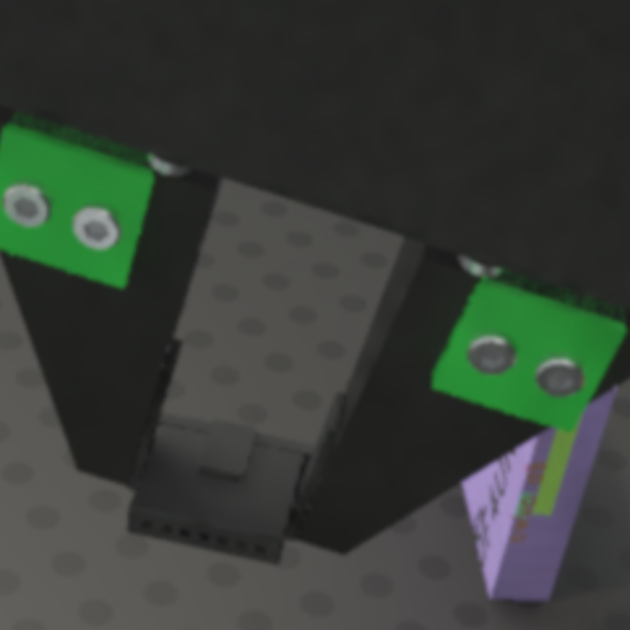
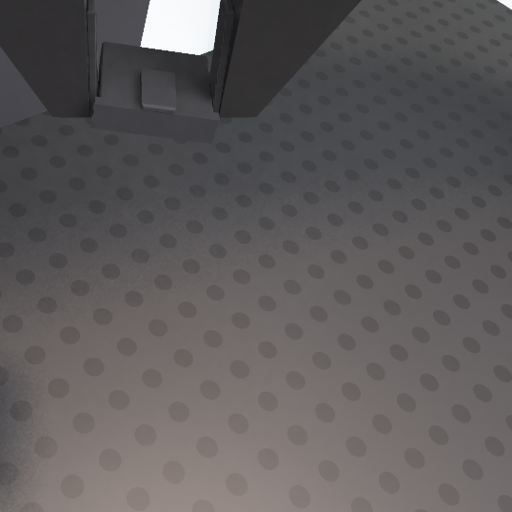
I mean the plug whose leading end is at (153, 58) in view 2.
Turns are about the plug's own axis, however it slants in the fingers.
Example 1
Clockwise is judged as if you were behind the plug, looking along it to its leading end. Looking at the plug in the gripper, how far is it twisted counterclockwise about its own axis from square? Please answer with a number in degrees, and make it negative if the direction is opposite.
-8.6
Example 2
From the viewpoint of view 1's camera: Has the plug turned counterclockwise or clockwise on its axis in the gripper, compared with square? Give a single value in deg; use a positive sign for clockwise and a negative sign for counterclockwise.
-8.6
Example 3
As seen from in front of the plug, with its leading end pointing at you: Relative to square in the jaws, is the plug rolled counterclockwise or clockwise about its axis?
counterclockwise
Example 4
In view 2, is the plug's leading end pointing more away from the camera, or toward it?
away
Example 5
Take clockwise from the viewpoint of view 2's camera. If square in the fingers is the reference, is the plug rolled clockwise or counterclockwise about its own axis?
clockwise
